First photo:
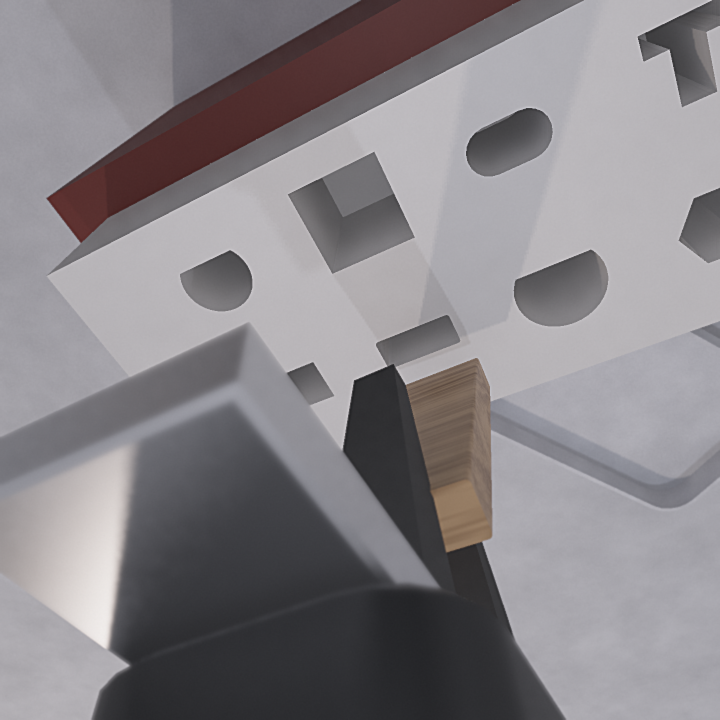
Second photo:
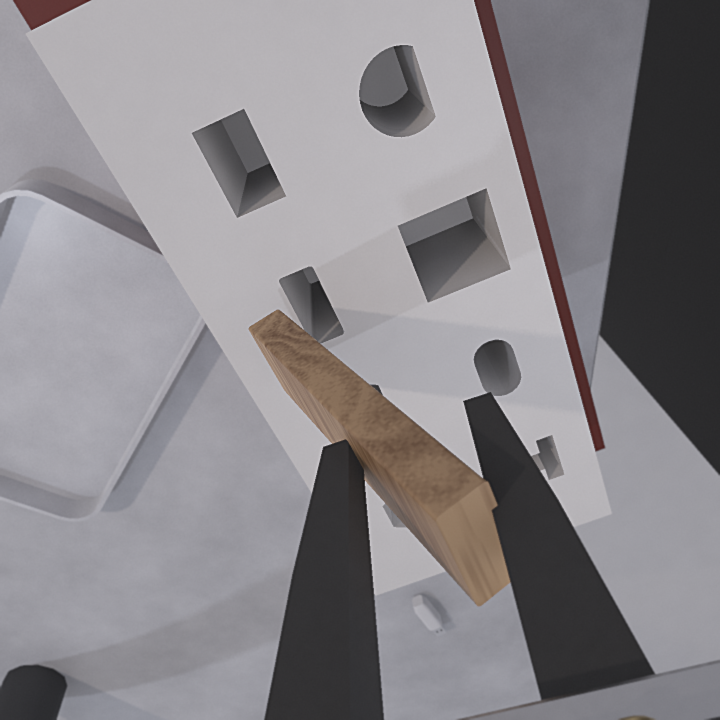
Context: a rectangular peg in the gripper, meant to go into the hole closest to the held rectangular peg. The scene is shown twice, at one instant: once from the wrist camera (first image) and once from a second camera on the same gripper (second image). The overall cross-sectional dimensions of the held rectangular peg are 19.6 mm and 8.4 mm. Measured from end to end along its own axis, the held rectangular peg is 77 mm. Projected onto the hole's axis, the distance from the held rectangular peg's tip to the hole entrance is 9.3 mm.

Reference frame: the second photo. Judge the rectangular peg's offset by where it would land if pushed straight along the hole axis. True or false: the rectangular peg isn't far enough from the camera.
False
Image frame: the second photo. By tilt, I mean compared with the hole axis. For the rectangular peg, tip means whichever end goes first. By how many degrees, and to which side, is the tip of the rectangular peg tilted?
21.1° to the left
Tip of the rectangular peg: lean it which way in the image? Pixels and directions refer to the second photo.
Right
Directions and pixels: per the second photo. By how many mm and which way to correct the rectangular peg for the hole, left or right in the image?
7.2 mm right
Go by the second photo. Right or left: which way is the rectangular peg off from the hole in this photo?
It's off to the left.
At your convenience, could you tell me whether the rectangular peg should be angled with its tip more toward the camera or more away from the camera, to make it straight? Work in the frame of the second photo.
Toward
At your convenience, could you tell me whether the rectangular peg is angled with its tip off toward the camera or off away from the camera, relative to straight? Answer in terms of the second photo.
Away
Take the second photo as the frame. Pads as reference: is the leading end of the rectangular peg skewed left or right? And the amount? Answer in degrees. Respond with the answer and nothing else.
left, 27.2 deg
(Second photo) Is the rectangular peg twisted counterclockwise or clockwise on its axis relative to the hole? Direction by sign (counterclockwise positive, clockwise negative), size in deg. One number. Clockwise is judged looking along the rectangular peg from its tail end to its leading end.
0.0
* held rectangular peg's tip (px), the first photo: (446, 387)
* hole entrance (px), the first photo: (417, 342)
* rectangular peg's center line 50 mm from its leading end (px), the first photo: (428, 458)
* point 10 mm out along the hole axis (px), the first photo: (419, 364)
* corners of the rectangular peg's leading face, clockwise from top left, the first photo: (403, 385), (477, 357), (491, 388), (416, 416)
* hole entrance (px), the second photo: (312, 307)
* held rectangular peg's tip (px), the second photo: (282, 351)
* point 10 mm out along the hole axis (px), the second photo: (313, 326)
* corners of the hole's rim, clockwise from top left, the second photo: (277, 279), (311, 265), (345, 333), (313, 346)
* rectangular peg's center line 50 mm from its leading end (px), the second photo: (385, 452)
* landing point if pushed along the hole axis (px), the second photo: (283, 332)
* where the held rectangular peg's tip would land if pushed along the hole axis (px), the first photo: (444, 366)
